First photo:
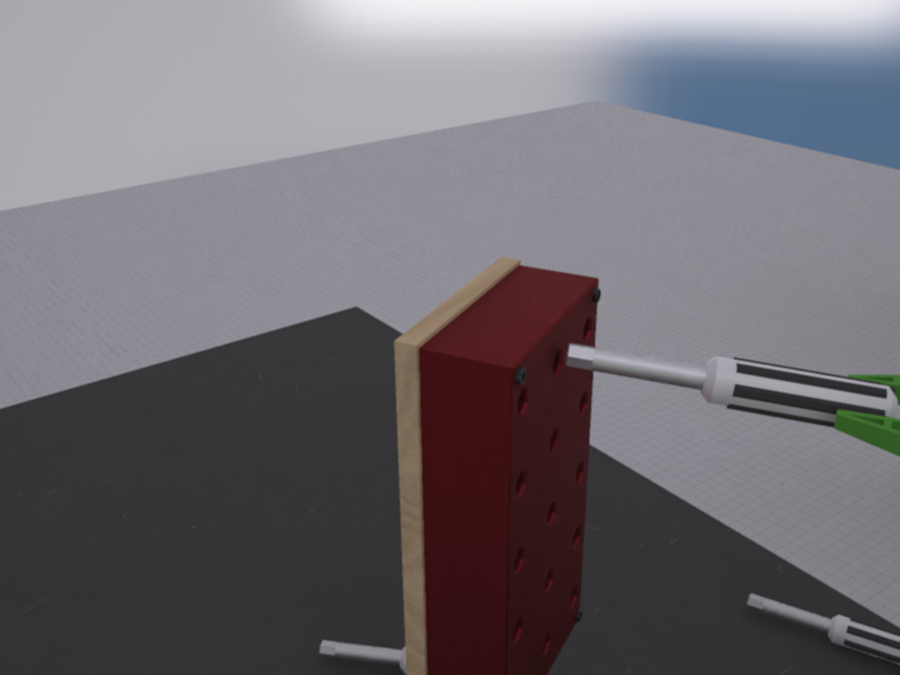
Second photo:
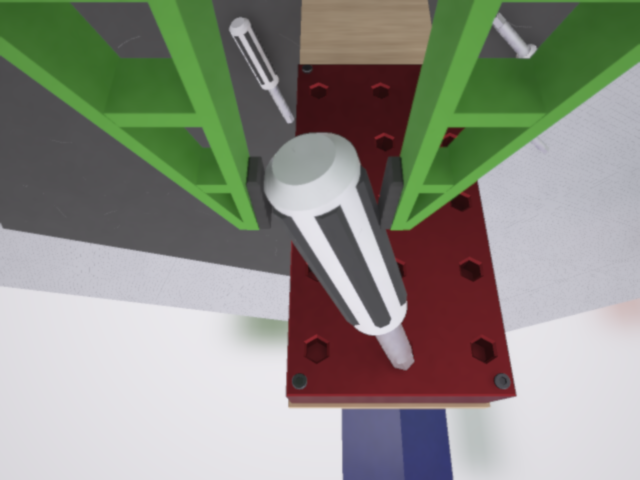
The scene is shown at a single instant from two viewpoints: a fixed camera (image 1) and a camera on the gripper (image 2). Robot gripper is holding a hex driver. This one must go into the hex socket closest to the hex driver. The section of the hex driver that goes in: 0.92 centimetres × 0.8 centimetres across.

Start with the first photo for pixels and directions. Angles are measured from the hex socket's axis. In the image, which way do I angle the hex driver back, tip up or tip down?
Tip up
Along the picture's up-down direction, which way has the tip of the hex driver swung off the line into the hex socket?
Downward
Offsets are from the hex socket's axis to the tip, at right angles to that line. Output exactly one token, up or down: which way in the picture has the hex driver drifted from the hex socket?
up
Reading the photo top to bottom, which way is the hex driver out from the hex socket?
Toward the top
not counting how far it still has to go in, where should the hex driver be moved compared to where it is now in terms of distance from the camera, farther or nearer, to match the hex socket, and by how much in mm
farther, 2.2 mm
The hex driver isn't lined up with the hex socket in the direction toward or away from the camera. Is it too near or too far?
Too near
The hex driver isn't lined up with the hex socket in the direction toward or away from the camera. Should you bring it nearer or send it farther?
Farther
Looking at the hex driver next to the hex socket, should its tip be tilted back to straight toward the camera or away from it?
Its tip should be tilted back away from the camera.
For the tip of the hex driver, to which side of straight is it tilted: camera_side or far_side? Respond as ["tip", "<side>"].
["tip", "camera_side"]
